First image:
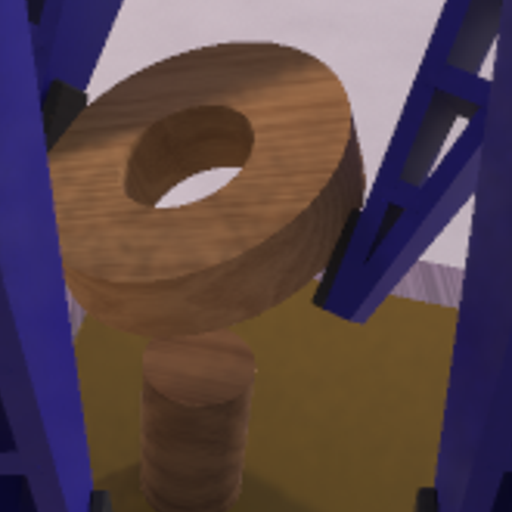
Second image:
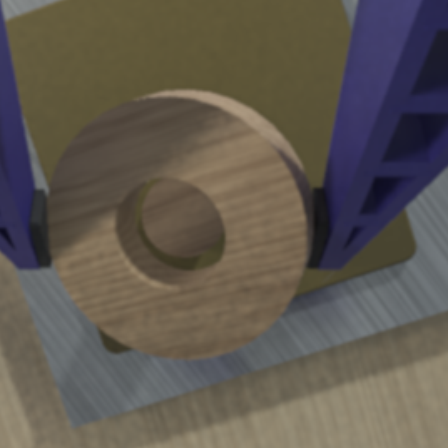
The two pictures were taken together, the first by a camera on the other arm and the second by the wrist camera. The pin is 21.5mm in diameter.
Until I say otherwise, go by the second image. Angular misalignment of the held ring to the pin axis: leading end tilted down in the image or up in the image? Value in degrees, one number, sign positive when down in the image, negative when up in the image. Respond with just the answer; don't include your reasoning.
-12.3
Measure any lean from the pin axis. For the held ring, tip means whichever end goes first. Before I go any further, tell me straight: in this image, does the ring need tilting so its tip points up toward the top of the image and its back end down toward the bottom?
No
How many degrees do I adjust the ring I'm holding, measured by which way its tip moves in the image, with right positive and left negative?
-16.3°
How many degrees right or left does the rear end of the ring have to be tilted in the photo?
16.3° right.
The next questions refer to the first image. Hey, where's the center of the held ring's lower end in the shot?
[209, 215]
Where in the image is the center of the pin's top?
[198, 363]
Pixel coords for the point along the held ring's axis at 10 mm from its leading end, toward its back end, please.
[190, 167]
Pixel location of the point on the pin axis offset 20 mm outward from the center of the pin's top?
[204, 281]
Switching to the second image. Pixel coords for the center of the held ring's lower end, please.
[186, 219]
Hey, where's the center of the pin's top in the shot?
[184, 214]
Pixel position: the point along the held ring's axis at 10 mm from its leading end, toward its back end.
[171, 232]
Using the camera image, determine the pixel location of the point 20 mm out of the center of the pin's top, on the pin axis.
[185, 217]
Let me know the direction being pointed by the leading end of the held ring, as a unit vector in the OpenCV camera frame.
[0.33, -0.31, 0.89]
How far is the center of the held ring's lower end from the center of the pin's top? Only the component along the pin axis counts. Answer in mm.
33.8 mm
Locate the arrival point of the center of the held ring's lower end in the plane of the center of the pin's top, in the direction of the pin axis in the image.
[184, 214]
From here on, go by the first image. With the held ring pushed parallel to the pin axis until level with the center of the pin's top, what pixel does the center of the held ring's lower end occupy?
[199, 363]
